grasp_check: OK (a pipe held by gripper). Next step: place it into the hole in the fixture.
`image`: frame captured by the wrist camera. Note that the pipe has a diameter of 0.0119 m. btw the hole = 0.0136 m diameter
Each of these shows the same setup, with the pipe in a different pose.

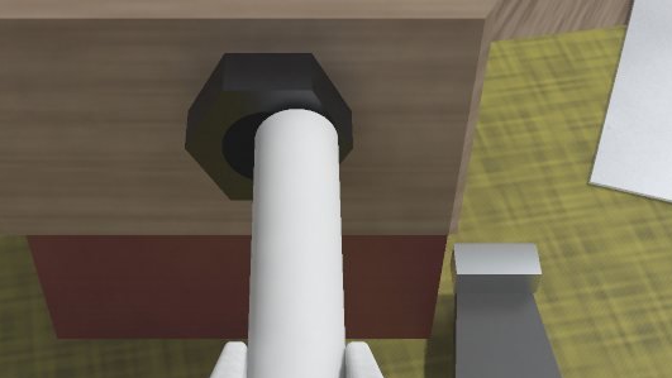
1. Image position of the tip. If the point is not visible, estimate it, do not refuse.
[296, 141]
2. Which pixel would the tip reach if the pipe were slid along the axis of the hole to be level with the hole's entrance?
[296, 137]
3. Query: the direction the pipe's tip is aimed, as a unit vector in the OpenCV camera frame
[0.00, -0.80, 0.60]

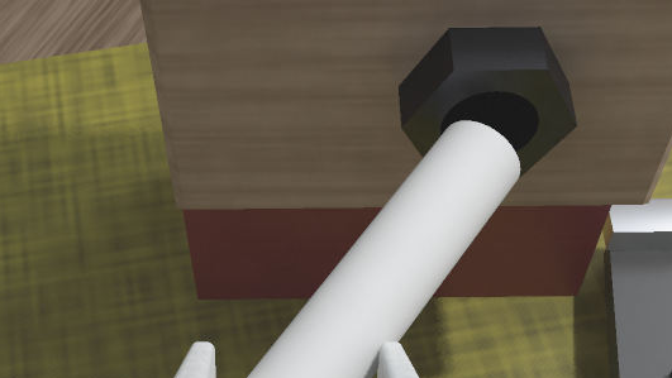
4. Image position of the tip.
[480, 155]
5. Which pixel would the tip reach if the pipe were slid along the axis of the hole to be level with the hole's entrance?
[476, 124]
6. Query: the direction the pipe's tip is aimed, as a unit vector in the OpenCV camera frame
[0.56, -0.72, 0.41]
